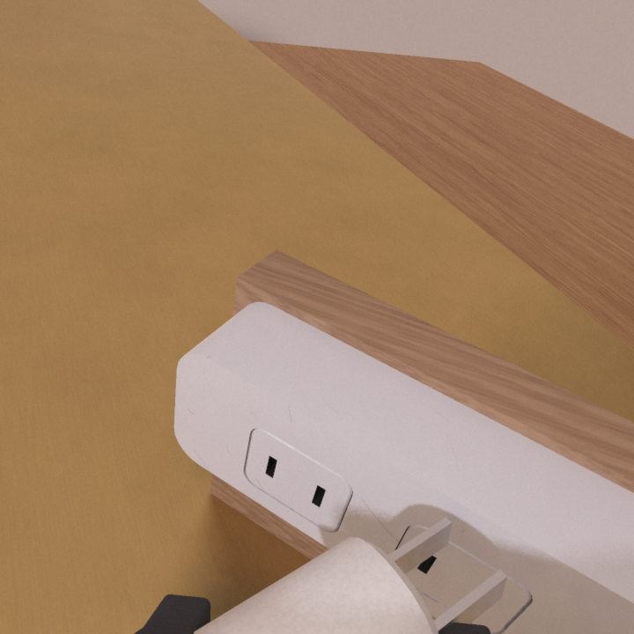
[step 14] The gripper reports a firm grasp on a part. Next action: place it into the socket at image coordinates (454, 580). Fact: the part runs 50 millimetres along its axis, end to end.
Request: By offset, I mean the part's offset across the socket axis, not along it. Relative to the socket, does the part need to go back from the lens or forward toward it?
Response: Back from the lens, 17.6 mm.
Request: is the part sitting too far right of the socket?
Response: yes
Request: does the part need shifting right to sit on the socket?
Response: no
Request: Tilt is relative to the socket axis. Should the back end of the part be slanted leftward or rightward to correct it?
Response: It should be slanted rightward.
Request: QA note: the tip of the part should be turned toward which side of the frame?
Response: Left
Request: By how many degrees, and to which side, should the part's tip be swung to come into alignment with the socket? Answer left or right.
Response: 27.6 degrees, left
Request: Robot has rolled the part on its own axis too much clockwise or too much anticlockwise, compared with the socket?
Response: anticlockwise
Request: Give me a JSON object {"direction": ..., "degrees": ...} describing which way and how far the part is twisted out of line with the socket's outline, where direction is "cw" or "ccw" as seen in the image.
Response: {"direction": "ccw", "degrees": 14.1}
